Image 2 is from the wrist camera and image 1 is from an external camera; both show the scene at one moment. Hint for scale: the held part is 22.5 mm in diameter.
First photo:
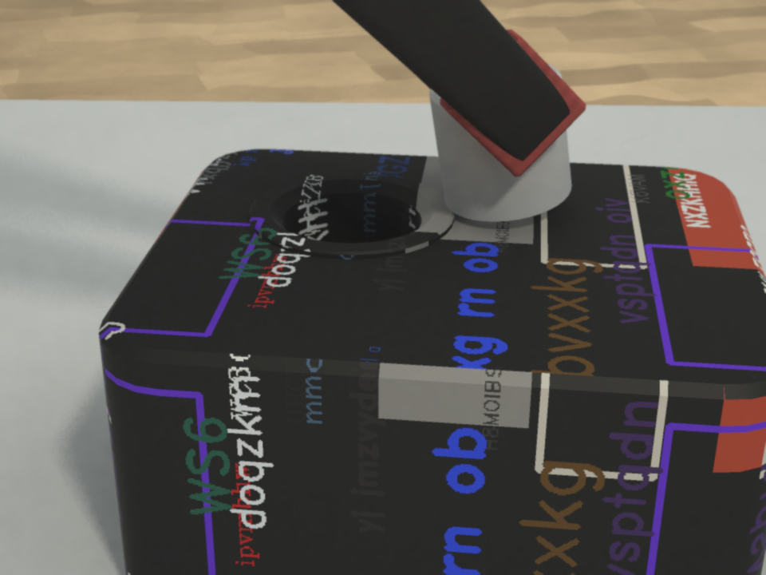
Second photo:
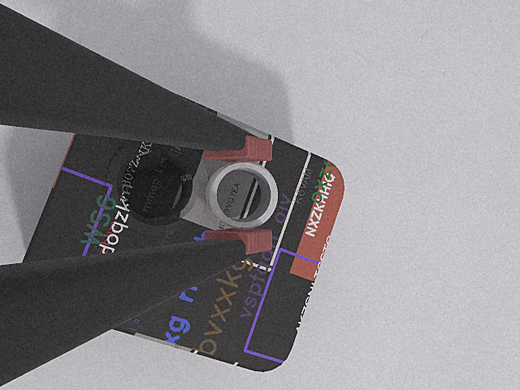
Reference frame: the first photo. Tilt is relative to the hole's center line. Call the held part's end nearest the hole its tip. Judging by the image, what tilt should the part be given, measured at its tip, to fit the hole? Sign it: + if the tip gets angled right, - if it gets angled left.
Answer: -9°

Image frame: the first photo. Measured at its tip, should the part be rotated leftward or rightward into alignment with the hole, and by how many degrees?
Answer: Leftward, 9°

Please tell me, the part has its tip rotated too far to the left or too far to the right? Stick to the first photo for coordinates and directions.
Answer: Too far to the right.

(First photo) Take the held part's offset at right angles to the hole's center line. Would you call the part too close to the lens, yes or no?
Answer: No

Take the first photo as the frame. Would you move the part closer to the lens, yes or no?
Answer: Yes

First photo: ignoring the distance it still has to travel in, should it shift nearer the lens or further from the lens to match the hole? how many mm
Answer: nearer the lens, 5 mm

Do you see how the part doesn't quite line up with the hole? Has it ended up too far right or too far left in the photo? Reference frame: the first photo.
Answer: It's ended up too far right.

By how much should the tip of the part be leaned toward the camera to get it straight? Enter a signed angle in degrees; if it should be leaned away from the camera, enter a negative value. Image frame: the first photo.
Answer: 3°
